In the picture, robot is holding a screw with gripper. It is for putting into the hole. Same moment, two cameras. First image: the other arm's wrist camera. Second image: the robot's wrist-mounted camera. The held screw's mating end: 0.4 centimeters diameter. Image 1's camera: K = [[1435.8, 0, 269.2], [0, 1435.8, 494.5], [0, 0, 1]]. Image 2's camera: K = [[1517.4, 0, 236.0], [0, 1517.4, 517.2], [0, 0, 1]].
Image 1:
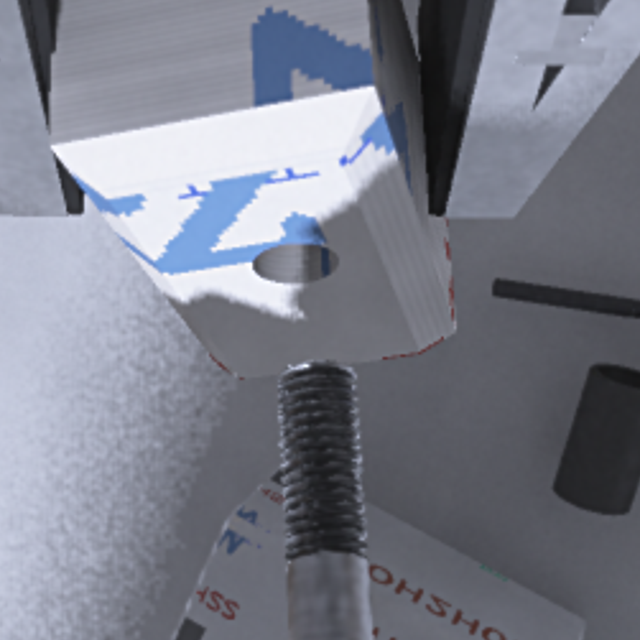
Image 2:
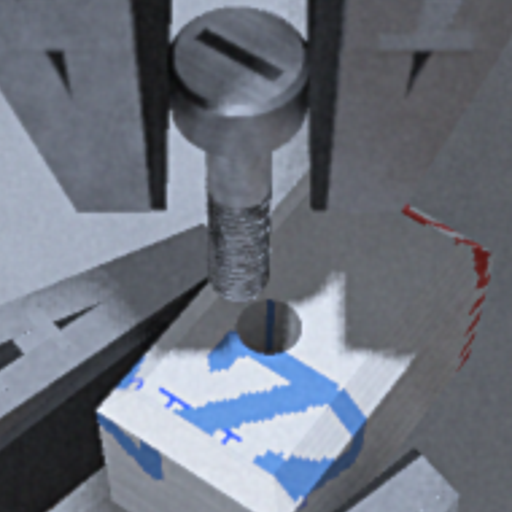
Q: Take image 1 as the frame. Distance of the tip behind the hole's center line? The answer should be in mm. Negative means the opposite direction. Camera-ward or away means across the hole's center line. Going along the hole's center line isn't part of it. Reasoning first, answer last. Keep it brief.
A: Image 1: tip at [316, 374], hole at [295, 264]
Image 2: tip at [238, 277], hole at [269, 327]
Let g be the gap along the axis, d the offset away from image 1's camera, and s the offset to the right in image 1
s ≈ 0.8 mm
In image 1 it looks 5.4 mm out along the axis: 0.89 g + 0.46 d = 5.4
In image 2 it looks -2.1 mm across the axis (right is positive): 0.72 d - 0.7 s = -2.1
Solving: g = 7.2 mm, d = -2.1 mm
=> -2.1
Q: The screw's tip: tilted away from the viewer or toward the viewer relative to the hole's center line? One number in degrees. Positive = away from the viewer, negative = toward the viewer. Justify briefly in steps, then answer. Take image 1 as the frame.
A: If it were straight, the screw would be seen about 67° from end-on
It's seen about 67° from end-on
Its tail end leans 67 - 67 = 0°
=> 0
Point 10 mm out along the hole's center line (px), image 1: [304, 443]
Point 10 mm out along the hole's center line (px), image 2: [272, 240]
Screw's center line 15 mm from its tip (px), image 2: [238, 121]
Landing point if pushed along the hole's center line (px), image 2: [238, 337]
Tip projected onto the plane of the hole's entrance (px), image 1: [309, 243]
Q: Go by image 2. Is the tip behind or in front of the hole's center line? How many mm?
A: In front, 0.9 mm
